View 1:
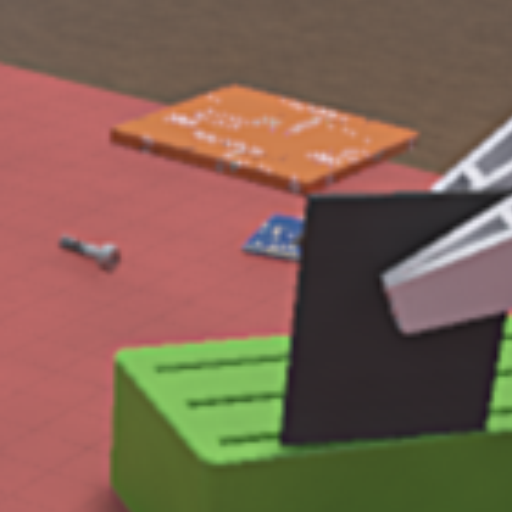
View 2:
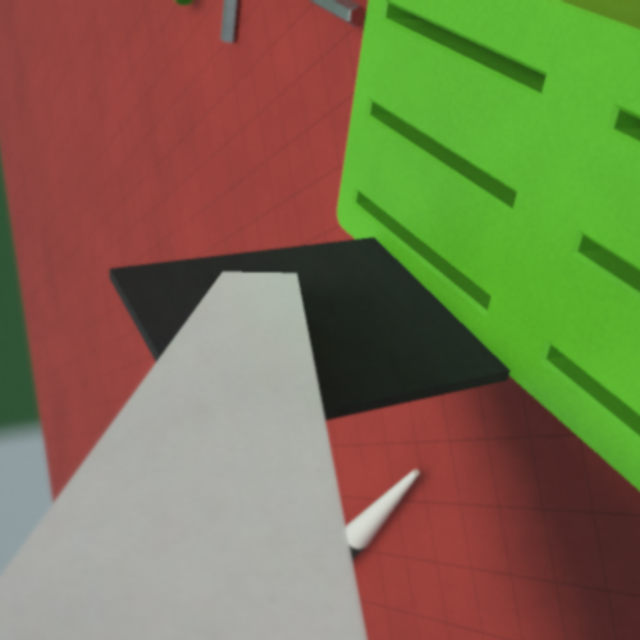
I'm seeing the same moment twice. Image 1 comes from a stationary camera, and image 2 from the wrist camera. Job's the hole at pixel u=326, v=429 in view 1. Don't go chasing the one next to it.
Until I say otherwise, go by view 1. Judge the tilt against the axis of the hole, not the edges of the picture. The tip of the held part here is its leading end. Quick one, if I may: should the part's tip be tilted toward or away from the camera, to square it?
Toward

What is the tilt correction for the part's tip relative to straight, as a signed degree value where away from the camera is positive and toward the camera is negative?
-2°

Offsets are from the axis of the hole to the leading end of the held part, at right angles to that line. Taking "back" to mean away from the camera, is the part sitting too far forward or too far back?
too far forward

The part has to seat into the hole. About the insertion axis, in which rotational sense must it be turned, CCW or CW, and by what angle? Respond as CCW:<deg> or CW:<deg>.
CCW:3

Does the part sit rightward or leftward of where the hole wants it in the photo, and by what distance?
Rightward, 12.4 mm

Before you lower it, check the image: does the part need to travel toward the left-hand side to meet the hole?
Yes

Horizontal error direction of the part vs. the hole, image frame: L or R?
R
